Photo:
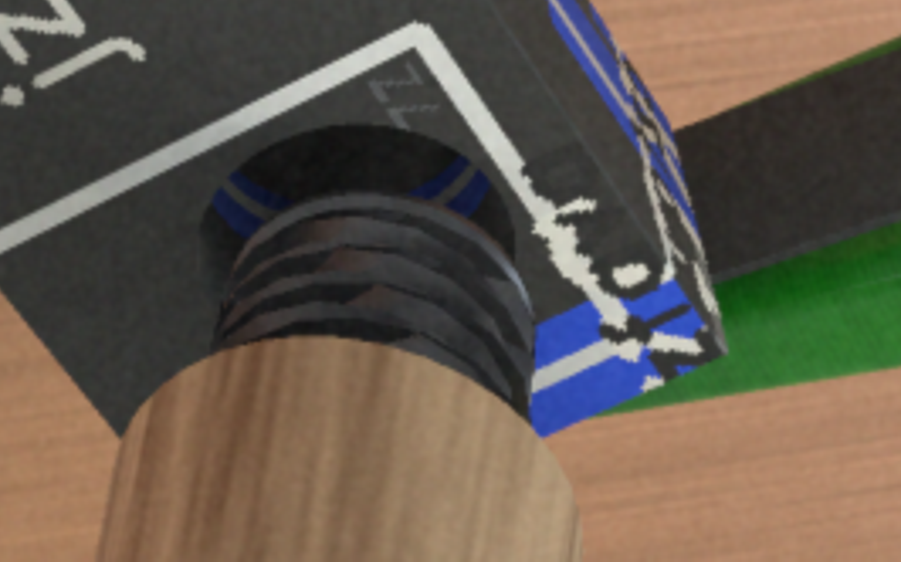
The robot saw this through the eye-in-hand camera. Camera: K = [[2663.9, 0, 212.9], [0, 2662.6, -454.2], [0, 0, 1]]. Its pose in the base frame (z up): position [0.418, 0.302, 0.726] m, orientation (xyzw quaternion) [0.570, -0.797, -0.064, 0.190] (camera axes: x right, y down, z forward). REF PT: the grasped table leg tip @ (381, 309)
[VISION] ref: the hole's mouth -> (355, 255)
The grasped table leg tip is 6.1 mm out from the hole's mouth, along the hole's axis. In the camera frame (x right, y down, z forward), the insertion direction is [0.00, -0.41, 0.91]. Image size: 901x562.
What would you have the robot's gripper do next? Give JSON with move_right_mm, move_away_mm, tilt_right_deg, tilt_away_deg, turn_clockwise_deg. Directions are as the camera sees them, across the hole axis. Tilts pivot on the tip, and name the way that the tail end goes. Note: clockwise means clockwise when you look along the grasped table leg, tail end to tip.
{"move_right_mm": -1.1, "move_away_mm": 1.5, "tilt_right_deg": 10, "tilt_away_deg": 1, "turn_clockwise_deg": 0}

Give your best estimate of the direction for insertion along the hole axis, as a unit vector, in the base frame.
[0.02, -0.24, -0.97]

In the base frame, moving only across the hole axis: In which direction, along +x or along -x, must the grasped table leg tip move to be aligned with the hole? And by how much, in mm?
-x, 1 mm

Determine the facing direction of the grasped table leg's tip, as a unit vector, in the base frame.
[-0.02, -0.40, -0.91]

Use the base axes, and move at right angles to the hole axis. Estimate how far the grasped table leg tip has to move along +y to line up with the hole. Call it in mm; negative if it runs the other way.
+1

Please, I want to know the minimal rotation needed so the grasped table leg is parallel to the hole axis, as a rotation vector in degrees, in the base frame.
[10, -2, 1]
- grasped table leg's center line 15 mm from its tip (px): (342, 532)
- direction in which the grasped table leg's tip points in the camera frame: [0.17, -0.41, 0.90]
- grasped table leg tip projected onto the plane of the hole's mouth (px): (374, 230)
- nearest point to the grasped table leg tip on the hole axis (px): (361, 334)
